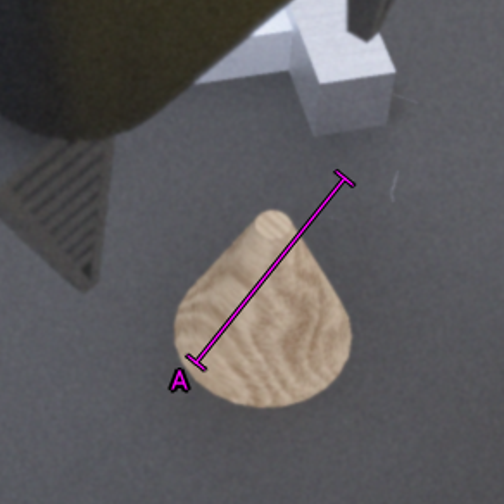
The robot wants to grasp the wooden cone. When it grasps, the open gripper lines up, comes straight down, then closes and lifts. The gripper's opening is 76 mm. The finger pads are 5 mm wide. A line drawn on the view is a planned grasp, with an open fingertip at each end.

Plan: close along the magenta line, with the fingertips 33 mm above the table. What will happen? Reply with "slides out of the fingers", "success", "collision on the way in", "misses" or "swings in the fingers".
success
